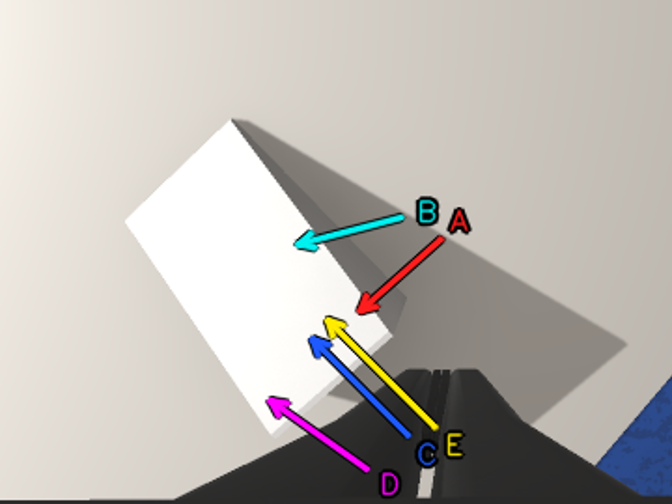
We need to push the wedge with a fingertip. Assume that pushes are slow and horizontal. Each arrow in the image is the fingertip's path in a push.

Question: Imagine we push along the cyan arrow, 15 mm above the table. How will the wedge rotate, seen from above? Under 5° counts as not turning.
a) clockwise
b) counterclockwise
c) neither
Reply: b
